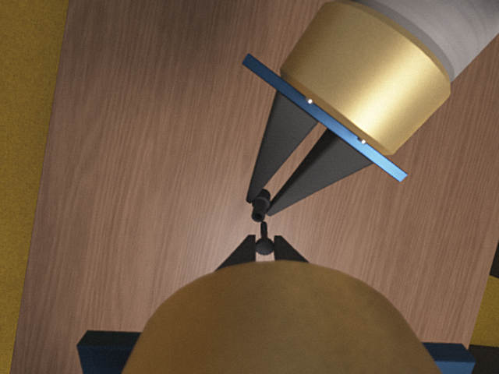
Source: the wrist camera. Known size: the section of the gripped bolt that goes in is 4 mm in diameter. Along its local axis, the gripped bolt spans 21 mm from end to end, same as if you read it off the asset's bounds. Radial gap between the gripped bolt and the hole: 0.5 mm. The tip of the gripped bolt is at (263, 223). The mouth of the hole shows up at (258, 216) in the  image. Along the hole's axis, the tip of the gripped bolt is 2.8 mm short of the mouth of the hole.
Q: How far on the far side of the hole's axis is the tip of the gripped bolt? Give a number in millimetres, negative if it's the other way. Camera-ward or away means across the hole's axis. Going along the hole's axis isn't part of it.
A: 2

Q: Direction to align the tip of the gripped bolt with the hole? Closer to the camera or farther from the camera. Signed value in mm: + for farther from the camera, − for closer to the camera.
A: -2

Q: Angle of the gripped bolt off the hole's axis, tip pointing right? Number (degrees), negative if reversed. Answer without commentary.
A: -6.9

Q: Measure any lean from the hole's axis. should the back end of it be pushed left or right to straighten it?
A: left

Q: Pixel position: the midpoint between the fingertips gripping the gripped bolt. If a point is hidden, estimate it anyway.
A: (264, 242)

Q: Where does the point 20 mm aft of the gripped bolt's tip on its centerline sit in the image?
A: (264, 247)

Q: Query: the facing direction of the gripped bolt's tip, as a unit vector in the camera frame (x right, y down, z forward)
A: [0.02, -0.49, 0.87]

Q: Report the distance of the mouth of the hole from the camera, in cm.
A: 15.4 cm

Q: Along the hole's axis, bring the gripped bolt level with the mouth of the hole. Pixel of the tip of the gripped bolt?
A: (264, 220)
